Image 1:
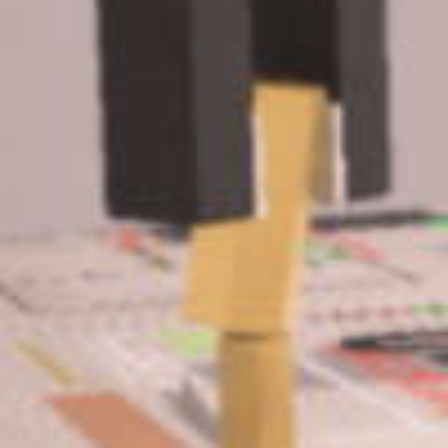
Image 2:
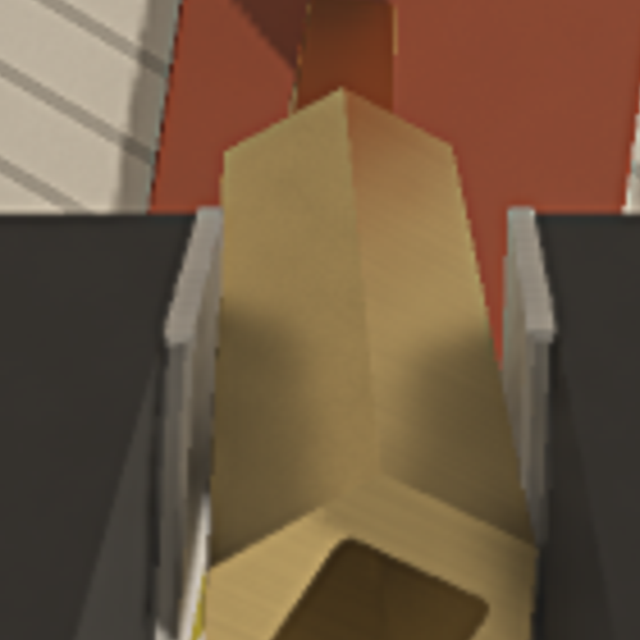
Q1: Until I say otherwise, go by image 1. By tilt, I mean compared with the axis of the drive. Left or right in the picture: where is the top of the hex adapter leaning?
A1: Right
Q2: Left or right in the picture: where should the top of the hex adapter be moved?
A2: Left
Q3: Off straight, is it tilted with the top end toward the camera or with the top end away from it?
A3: Top toward
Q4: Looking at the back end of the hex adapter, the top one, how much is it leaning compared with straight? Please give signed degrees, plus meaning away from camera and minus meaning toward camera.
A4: -2°
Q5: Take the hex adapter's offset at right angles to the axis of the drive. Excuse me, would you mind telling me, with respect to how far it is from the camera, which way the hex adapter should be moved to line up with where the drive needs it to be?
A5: Nearer the camera
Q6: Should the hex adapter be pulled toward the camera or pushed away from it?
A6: pulled
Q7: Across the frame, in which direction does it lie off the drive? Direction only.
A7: left
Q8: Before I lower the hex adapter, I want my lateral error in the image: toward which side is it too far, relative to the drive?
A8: The left.
